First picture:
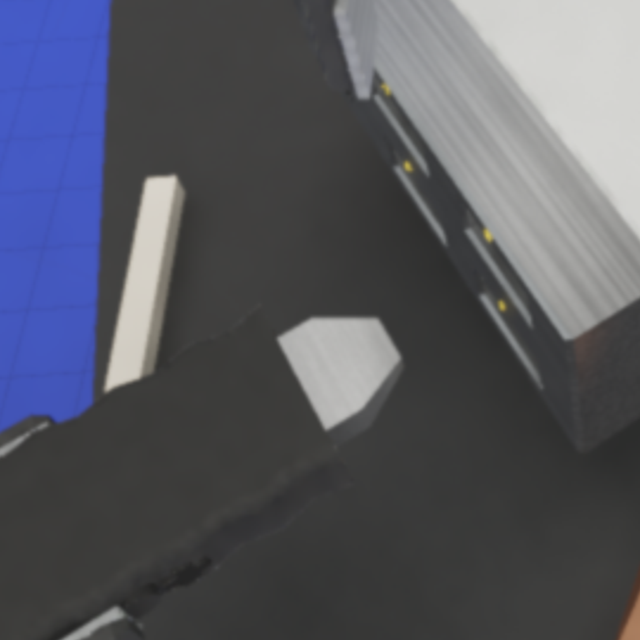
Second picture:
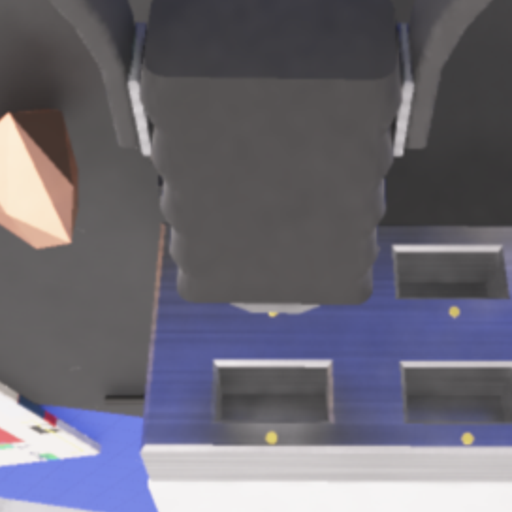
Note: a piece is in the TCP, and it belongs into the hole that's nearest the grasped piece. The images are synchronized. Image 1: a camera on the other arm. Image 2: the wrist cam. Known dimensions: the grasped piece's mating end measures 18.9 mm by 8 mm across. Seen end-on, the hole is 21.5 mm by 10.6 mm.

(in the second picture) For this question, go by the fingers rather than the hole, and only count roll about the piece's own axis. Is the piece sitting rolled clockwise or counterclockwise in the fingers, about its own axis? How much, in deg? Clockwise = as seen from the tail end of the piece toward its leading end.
clockwise, 1 degree
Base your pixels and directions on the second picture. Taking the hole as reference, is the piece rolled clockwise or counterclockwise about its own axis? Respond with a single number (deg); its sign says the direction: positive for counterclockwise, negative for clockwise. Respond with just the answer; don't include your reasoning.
-1
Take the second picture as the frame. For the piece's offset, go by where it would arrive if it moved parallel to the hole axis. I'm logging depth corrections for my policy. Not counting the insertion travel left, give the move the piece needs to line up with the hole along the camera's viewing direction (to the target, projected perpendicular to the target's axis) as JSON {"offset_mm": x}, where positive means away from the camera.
{"offset_mm": -8.3}
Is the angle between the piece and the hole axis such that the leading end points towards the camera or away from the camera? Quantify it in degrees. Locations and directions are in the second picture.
0 degrees
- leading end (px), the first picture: [390, 342]
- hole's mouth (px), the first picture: [494, 260]
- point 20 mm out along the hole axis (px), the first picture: [390, 321]
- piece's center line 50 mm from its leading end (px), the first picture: [108, 509]
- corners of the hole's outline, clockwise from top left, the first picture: [459, 199], [524, 293], [529, 322], [466, 231]
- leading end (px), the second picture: [276, 303]
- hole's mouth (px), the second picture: [272, 391]
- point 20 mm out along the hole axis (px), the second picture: [271, 349]
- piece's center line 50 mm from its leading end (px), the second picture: [273, 144]
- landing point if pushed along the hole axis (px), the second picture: [277, 350]
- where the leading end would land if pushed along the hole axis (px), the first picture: [496, 280]
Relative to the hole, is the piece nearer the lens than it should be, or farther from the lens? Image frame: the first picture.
Farther
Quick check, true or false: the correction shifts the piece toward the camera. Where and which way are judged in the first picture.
True
